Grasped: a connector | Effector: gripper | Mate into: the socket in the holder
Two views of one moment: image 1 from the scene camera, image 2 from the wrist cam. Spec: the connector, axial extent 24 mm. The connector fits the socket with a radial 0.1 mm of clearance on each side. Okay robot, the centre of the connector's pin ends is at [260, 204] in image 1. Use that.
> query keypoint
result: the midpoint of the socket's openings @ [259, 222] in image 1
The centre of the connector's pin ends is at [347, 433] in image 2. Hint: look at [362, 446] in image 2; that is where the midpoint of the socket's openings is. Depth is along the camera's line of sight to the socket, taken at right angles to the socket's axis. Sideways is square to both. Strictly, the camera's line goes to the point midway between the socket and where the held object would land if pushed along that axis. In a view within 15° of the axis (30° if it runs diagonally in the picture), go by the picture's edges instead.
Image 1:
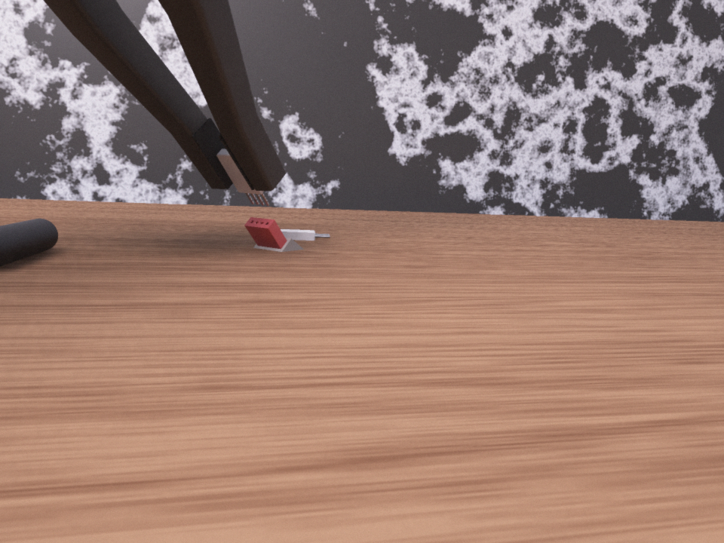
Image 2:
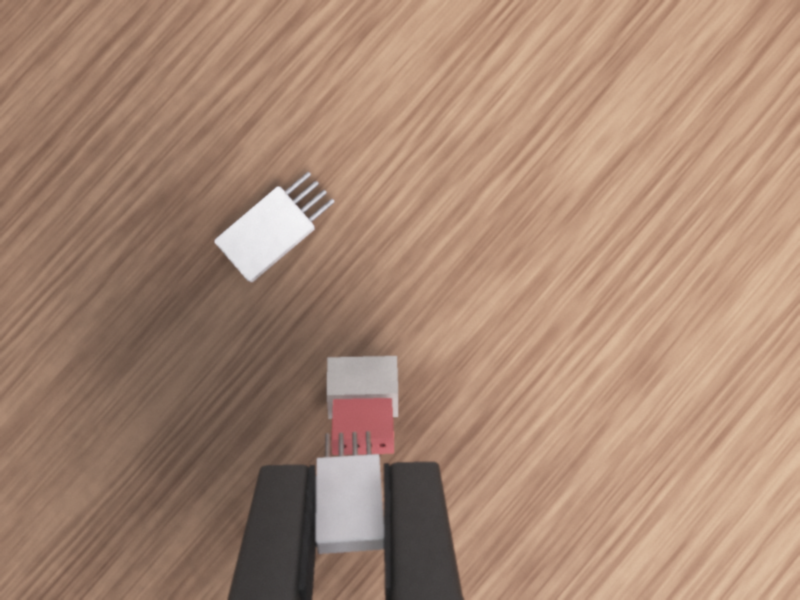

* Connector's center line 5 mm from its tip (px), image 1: [254, 194]
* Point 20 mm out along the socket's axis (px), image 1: [233, 181]
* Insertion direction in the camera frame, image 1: [0.34, 0.67, 0.66]
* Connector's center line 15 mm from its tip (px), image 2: [349, 499]
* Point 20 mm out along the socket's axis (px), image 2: [363, 533]
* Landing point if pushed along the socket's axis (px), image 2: [347, 423]
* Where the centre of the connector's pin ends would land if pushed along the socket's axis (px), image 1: [263, 209]

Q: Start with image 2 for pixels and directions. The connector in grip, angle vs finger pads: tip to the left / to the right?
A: Left

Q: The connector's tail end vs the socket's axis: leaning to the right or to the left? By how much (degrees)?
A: 2.0° right

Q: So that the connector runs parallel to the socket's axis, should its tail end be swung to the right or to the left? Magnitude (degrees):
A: 2.0° left

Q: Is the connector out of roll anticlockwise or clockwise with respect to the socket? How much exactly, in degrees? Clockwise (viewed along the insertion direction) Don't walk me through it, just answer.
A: 0.7° anticlockwise

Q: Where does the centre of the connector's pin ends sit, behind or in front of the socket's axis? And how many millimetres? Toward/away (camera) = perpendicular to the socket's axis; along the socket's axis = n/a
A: 6.7 mm in front

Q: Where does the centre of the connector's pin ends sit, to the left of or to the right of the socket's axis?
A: Left

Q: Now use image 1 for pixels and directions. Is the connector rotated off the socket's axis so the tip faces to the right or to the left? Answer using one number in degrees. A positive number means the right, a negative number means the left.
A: -1.2
